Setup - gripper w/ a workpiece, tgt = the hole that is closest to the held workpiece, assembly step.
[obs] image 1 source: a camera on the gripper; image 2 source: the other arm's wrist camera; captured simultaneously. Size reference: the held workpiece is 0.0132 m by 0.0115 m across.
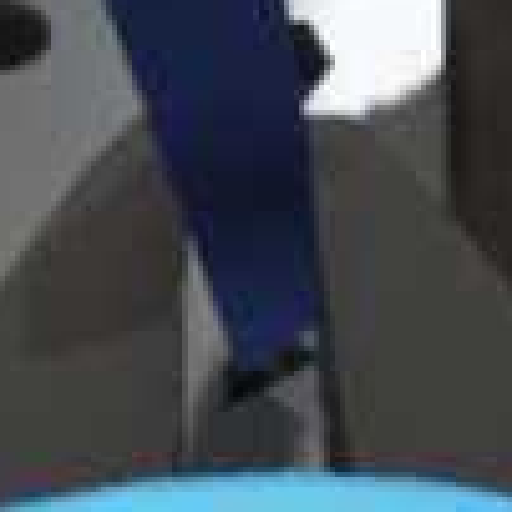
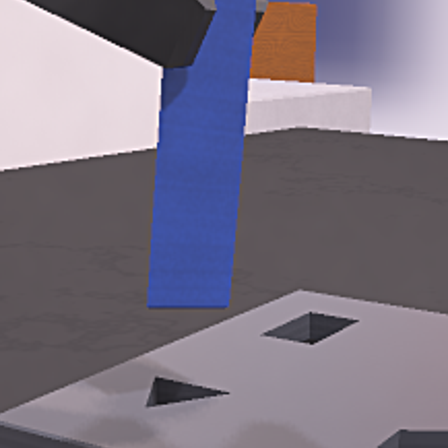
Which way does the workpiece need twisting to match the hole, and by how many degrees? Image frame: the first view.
Clockwise, 5°
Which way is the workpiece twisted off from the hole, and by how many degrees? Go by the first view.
Counterclockwise, 5°
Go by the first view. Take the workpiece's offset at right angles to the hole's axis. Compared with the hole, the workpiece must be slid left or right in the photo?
Left
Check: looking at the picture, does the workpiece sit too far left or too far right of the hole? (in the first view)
Too far right
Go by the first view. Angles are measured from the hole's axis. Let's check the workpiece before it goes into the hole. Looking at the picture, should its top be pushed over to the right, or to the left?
Right
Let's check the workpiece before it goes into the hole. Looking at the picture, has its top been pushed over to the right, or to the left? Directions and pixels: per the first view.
Left
